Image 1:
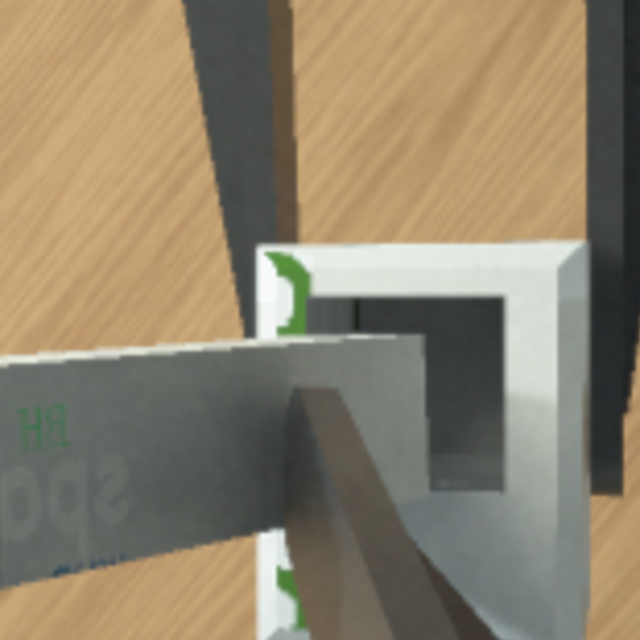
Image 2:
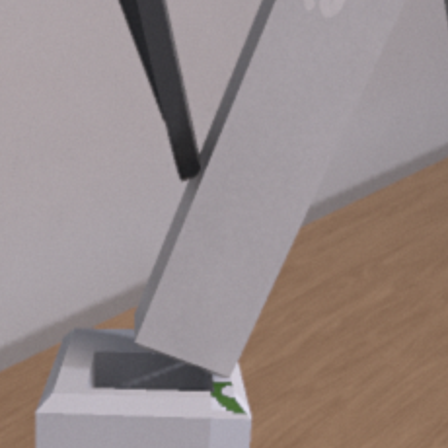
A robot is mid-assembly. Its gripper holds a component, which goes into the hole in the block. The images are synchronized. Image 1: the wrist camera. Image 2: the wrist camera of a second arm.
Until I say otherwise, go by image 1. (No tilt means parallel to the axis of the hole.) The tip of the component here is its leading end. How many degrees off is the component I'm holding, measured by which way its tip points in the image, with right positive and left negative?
20°

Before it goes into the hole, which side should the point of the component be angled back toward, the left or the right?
It should be angled back toward the left.

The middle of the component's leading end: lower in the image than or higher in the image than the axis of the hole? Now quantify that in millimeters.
1.9 mm lower

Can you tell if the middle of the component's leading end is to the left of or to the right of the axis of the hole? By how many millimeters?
3.8 mm left

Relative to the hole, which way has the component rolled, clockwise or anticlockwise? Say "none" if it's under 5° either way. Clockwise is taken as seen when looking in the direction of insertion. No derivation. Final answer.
none

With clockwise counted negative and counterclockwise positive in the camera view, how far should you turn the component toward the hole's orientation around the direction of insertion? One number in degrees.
-2°

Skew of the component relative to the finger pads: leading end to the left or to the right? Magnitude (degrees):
36° right

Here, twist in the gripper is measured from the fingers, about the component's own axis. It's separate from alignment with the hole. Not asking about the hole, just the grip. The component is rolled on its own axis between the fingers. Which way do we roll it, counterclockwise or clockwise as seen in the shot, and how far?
Clockwise, 5°

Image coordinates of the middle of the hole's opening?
[404, 392]

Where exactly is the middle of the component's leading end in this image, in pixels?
[355, 414]

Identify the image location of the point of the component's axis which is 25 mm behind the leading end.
[202, 435]

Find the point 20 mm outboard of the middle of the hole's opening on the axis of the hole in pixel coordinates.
[375, 411]

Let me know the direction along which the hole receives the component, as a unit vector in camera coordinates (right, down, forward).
[0.34, -0.06, 0.94]

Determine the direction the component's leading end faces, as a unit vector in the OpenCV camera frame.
[0.65, -0.04, 0.76]

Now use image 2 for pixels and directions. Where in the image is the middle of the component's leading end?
[178, 348]

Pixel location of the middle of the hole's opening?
[150, 370]

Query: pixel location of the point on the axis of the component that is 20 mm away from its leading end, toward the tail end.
[235, 216]

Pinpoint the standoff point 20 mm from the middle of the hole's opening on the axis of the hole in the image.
[155, 229]

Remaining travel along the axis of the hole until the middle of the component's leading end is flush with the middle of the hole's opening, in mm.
2.9 mm

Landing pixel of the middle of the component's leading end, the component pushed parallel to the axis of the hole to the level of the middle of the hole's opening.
[177, 367]

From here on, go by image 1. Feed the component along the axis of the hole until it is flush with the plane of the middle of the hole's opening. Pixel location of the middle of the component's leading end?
[359, 412]

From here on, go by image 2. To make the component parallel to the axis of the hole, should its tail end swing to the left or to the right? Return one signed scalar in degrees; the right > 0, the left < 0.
-20
